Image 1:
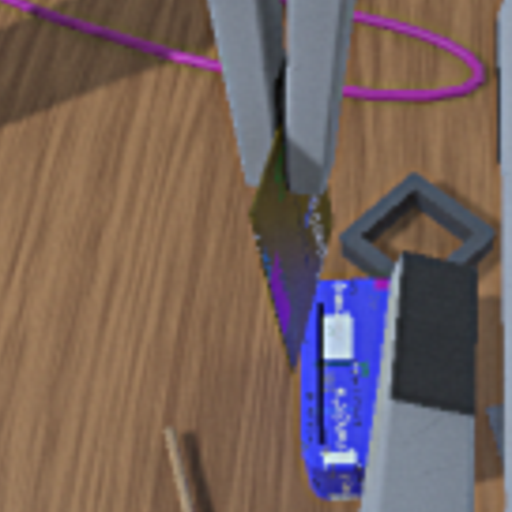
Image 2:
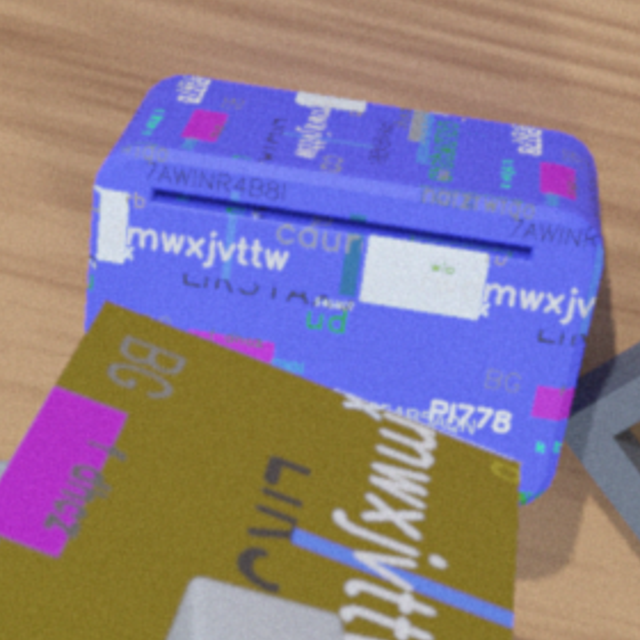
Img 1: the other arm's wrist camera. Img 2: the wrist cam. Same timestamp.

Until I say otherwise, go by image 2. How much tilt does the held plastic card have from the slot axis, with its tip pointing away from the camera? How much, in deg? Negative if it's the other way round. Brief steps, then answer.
If it were straight, the held plastic card would be seen about 27° from end-on
It's seen about 26° from end-on
Its tail end leans 27 - 26 = 1° nearer to the camera, so its tip points further from the camera
Answer: 1

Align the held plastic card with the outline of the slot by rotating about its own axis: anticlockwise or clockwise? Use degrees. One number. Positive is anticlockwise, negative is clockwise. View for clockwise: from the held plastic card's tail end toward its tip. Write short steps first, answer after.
Across its tip, its midline runs from (115,305) to (509,460)
Matched to the slot, that would run from (106,347) to (524,418)
So it's rolled about 13° clockwise
Answer: 13
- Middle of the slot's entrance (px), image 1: (320,370)
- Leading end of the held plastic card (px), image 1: (313,297)
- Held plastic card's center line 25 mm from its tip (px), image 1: (305,254)
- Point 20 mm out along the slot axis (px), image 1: (316,344)
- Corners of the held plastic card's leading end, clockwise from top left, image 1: (330,228), (332,228), (295,371), (292,370)
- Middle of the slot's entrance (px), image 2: (340,225)
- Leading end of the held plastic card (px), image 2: (313,383)
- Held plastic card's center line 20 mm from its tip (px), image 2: (291,458)
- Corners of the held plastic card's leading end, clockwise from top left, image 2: (116,302), (511,457), (508,463), (114,308)
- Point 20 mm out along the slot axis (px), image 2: (325,279)
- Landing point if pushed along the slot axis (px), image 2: (350,234)
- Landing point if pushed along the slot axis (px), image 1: (324,366)
